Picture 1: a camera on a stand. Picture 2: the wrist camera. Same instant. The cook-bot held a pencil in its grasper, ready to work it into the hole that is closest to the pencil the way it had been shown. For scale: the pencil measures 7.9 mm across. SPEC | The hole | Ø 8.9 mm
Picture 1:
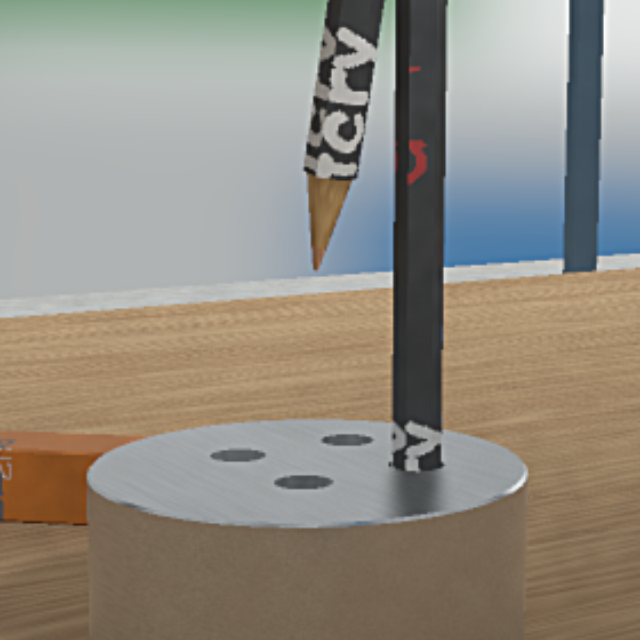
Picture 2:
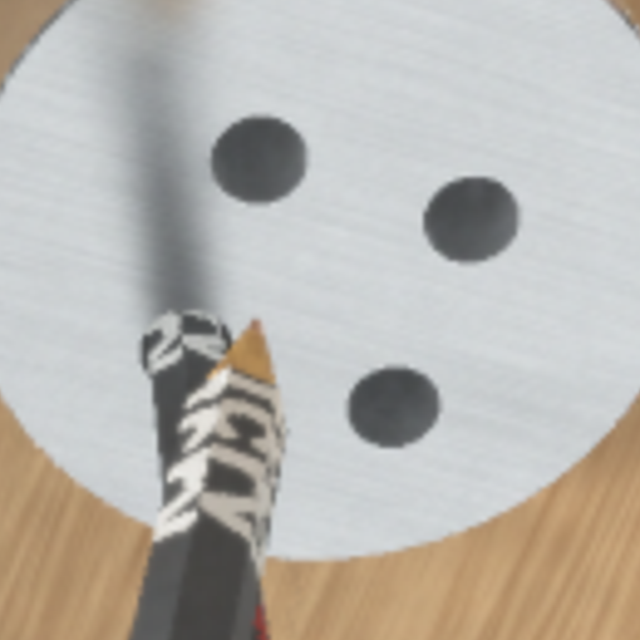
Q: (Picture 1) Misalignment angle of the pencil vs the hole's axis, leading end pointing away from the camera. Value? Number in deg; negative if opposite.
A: 7
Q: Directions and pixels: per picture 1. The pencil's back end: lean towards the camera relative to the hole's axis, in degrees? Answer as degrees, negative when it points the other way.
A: 7
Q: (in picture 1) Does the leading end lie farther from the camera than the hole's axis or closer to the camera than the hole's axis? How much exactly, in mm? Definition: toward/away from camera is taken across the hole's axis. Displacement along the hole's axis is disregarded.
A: Closer, 2.6 mm
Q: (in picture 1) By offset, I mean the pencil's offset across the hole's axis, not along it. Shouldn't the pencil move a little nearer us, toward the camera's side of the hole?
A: No
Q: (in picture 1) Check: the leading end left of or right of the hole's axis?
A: Right
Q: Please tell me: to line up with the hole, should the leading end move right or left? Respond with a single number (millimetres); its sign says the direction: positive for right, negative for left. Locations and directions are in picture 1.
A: -1.8
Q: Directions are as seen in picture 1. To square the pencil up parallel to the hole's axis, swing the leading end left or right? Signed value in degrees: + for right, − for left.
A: 8
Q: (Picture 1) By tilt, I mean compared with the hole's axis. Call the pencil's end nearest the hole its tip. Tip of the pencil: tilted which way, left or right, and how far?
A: 8° to the left
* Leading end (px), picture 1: x=315, y=269
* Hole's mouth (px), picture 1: x=303, y=482
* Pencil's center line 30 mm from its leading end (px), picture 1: x=346, y=66
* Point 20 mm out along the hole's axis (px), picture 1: x=303, y=351
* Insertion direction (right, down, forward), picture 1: [-0.02, 0.99, 0.15]
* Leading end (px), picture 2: x=256, y=322
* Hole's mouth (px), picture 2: x=259, y=160
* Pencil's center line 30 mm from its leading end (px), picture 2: x=214, y=526
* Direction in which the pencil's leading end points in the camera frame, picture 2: [0.18, -0.40, 0.90]
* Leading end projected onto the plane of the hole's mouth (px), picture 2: x=225, y=152
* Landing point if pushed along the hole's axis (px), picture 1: x=315, y=486
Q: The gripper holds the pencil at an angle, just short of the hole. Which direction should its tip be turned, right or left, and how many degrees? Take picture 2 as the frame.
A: Left, 10 degrees
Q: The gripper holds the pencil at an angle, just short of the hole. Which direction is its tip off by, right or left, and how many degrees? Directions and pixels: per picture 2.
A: Right, 10 degrees
